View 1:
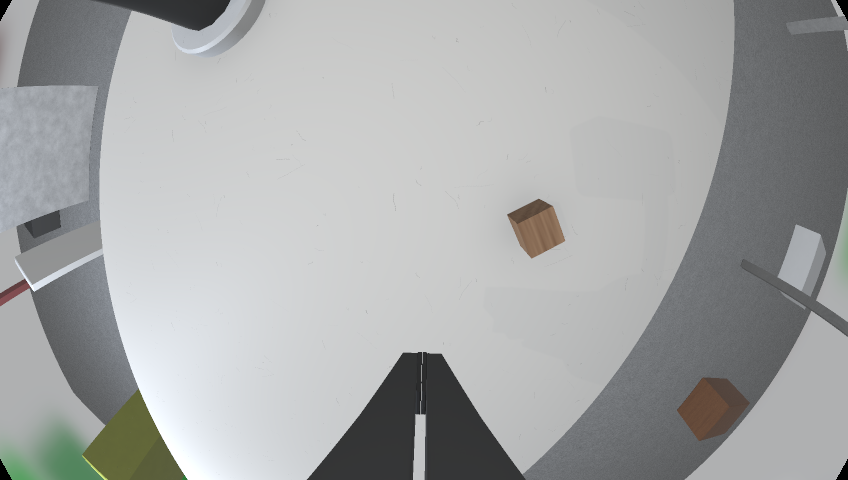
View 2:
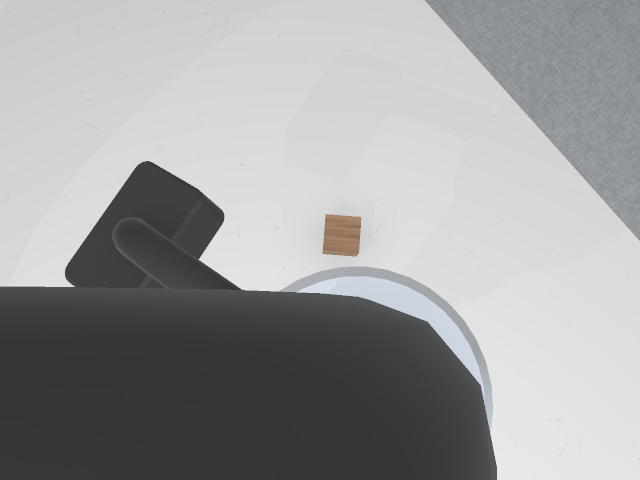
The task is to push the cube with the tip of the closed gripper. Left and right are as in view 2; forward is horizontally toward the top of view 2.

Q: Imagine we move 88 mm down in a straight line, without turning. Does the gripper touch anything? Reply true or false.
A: false
